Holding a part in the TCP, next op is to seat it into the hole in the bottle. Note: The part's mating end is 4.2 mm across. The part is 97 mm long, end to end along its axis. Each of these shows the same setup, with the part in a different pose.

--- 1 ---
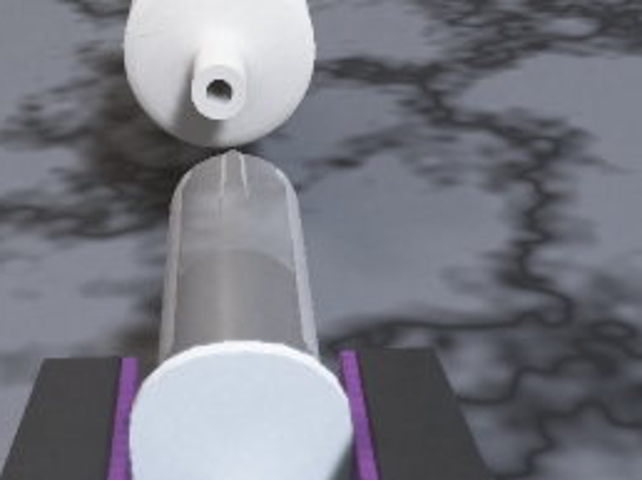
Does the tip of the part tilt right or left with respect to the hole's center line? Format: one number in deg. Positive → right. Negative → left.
0
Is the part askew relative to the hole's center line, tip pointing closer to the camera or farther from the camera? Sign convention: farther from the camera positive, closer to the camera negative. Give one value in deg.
0
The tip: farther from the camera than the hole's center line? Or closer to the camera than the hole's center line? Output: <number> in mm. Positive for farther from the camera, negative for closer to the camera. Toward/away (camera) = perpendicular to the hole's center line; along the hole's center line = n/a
-1.4
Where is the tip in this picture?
(233, 161)
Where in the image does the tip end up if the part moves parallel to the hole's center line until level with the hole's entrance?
(231, 84)
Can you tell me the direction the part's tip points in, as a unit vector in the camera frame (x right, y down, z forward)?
[0.00, -0.61, 0.80]
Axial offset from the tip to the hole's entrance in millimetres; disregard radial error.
34.1 mm

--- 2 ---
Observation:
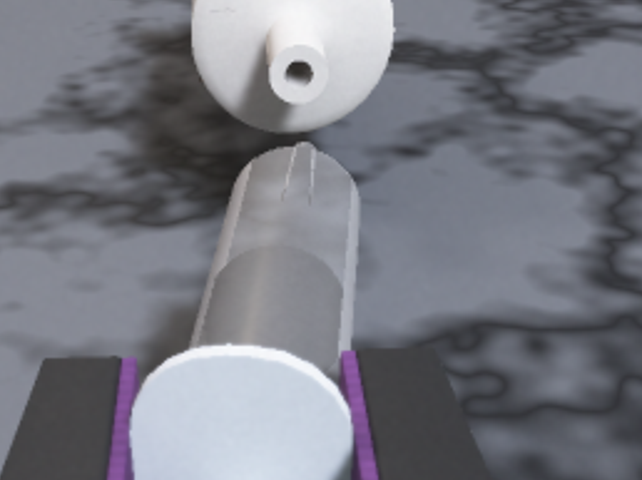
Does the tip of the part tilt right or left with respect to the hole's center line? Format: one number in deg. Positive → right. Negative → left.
7
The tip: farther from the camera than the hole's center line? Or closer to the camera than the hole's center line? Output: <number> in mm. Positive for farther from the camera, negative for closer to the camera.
2.9
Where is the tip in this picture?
(304, 152)
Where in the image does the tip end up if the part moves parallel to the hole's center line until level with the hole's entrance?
(295, 92)
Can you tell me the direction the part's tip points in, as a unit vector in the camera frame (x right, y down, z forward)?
[0.13, -0.62, 0.78]
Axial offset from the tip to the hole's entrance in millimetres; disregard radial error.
24.7 mm

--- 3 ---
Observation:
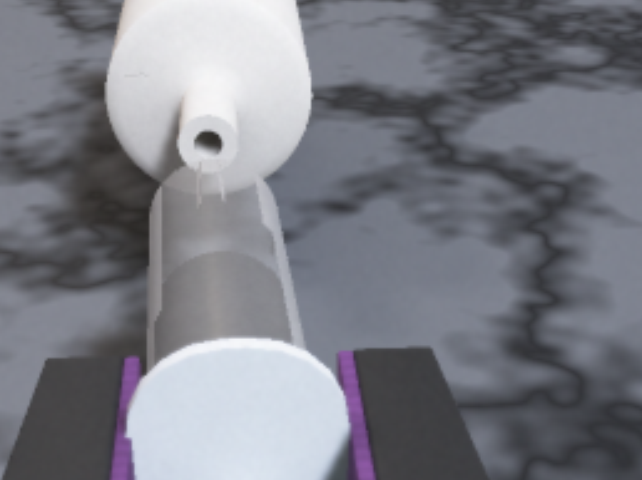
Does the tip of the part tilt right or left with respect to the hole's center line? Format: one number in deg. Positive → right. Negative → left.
-2
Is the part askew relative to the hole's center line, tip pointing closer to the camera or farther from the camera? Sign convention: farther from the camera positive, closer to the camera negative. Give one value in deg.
2
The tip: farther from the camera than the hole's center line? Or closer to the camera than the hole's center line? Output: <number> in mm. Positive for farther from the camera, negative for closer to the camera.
-2.1
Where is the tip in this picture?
(209, 168)
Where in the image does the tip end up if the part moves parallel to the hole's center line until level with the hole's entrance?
(209, 131)
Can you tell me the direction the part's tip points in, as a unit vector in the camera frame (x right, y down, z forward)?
[-0.05, -0.59, 0.80]
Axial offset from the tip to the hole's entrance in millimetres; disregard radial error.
14.3 mm

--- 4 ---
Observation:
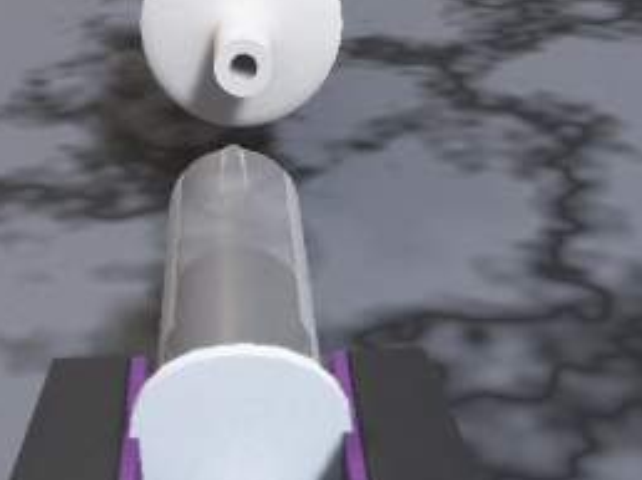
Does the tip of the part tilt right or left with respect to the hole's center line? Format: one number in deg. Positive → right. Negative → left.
0
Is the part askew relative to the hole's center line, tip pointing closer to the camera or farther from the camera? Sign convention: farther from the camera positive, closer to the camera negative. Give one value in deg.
0
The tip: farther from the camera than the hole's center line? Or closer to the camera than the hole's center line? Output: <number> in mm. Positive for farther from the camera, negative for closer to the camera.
3.8
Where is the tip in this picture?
(232, 155)
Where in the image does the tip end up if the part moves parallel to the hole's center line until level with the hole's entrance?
(231, 91)
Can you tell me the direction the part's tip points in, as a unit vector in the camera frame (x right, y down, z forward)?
[0.00, -0.62, 0.79]
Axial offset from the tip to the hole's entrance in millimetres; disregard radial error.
26.7 mm

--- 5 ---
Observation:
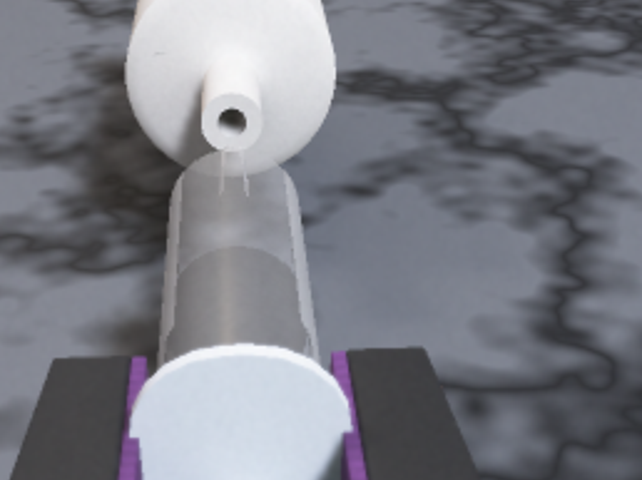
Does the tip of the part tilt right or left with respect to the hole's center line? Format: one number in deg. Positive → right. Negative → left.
0
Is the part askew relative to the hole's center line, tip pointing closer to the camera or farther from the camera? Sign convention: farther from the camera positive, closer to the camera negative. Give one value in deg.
0
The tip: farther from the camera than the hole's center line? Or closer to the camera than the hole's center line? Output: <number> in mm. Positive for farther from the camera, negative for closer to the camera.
0.0
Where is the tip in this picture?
(232, 155)
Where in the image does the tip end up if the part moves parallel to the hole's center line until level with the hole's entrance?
(231, 122)
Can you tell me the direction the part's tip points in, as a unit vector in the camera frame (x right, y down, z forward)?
[0.00, -0.62, 0.79]
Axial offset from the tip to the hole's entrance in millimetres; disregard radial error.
12.6 mm

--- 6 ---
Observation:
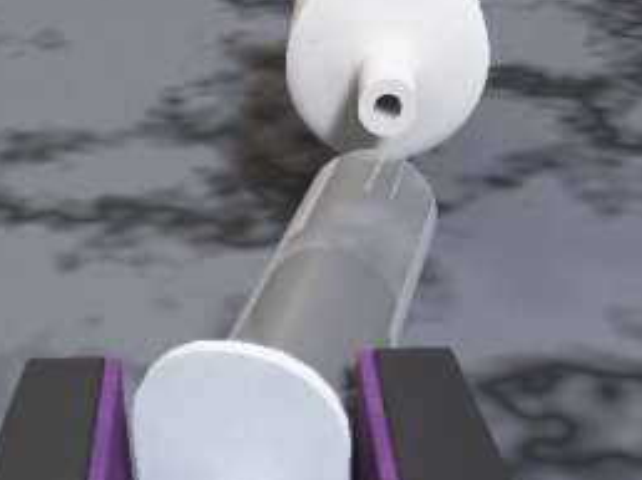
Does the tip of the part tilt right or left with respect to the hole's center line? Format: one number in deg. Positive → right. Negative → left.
11
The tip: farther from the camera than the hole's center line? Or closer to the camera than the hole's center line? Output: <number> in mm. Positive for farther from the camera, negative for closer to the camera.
-2.2
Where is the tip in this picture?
(395, 156)
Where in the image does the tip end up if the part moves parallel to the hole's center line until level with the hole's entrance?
(392, 94)
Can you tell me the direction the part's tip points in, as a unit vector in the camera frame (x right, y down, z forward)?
[0.29, -0.60, 0.75]
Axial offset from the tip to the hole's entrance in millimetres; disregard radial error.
25.4 mm

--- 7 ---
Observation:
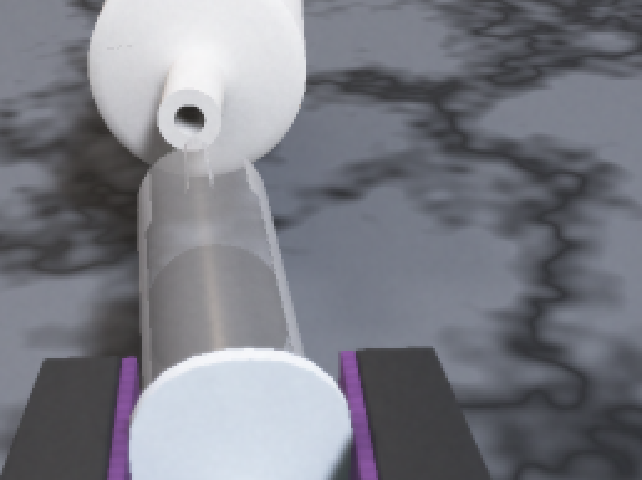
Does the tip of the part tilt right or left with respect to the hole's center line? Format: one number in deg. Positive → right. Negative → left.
-6
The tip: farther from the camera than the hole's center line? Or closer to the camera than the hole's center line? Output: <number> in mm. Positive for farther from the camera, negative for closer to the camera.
1.8
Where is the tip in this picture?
(194, 148)
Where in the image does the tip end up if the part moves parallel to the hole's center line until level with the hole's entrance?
(197, 133)
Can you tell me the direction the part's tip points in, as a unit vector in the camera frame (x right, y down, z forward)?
[-0.07, -0.63, 0.77]
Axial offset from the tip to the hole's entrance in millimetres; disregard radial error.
5.9 mm

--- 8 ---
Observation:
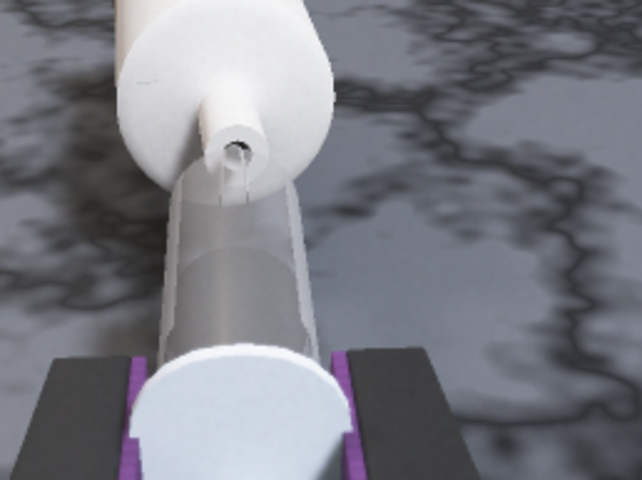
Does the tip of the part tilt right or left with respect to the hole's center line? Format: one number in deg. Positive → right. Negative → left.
4
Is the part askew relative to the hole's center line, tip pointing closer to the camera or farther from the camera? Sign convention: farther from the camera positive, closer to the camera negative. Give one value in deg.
1
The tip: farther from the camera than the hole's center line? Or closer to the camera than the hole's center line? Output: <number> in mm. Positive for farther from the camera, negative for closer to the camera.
-1.3
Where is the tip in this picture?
(232, 155)
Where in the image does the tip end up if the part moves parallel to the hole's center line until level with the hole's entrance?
(231, 148)
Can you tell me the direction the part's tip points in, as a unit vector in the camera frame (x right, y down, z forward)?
[0.00, -0.62, 0.79]
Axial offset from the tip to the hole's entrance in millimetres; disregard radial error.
2.3 mm
